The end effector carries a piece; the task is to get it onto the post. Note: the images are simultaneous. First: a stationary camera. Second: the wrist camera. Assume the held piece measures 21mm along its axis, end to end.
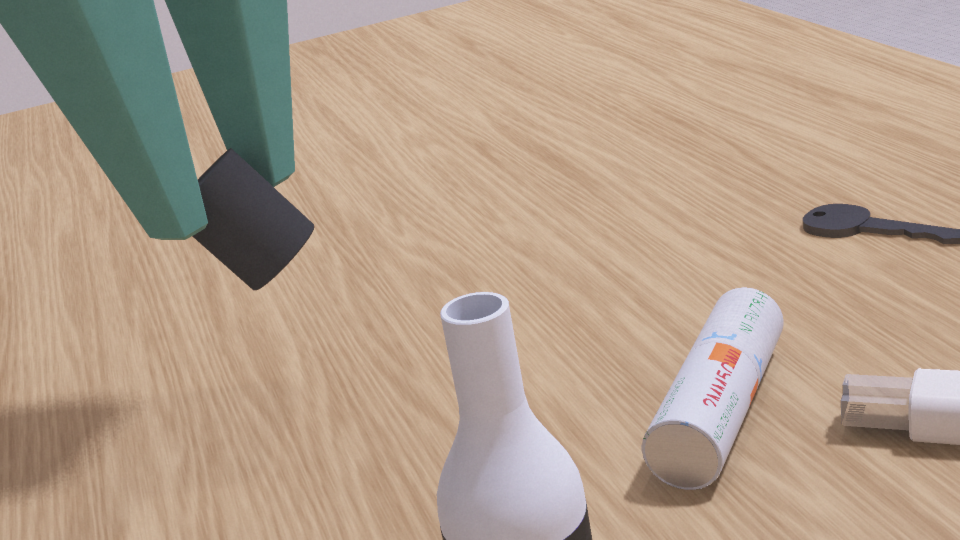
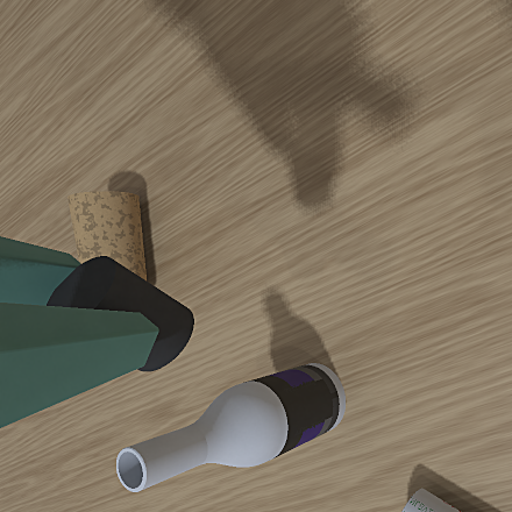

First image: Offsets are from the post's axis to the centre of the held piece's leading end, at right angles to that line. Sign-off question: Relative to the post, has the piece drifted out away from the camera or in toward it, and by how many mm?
Out away from the camera, 29 mm

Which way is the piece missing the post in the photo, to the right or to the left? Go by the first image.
It's missing it to the left.

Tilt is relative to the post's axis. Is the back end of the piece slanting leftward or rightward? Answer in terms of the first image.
It slants leftward.

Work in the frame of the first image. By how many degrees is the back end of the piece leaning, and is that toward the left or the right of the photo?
33.9°, toward the left.

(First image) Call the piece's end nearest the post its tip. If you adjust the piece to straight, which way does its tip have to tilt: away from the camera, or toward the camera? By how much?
Away from the camera, 8.5 degrees

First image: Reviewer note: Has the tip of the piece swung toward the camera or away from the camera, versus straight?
The tip has swung 8.5° toward the camera.

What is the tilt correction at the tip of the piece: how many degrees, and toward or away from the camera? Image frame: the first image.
8.5° away from the camera
